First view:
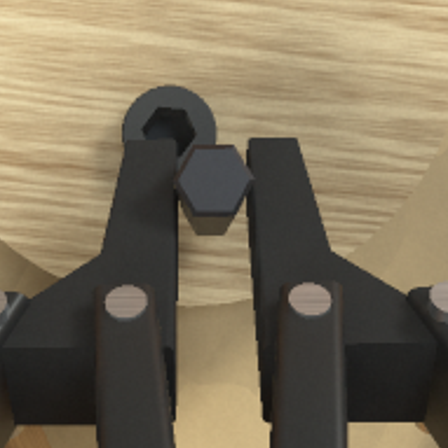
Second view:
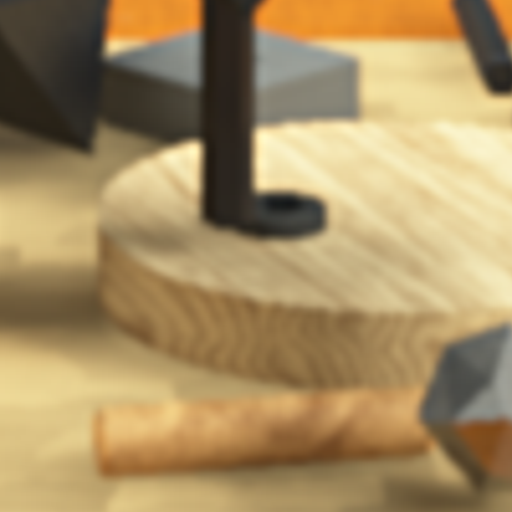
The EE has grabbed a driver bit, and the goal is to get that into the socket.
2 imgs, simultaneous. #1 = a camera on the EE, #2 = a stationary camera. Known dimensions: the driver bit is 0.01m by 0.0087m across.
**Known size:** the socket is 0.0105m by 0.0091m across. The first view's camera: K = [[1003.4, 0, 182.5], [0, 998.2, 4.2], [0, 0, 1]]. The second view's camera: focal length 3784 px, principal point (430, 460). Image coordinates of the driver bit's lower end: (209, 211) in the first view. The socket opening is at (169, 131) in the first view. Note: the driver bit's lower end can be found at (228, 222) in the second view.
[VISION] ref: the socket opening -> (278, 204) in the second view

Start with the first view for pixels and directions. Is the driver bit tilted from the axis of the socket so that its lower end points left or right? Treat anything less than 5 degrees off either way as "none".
none
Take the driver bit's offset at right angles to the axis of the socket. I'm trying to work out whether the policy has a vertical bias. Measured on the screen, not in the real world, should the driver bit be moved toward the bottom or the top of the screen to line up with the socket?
Top
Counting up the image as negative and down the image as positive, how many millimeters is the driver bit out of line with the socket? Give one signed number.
+14.7 mm
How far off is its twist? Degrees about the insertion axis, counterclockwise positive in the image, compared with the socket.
+7.0
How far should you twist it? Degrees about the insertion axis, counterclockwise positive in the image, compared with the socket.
-7.0
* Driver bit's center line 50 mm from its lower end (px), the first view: (212, 188)
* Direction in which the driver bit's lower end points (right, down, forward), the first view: [0.02, 0.26, 0.97]
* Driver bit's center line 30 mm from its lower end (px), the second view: (228, 58)
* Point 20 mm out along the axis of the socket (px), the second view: (279, 97)
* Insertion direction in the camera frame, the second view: [-0.02, 0.93, 0.38]
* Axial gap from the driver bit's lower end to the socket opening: 1.2 mm
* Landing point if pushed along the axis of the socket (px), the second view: (228, 228)
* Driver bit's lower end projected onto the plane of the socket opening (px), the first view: (209, 211)
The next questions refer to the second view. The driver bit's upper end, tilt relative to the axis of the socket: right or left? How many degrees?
0.0 degrees
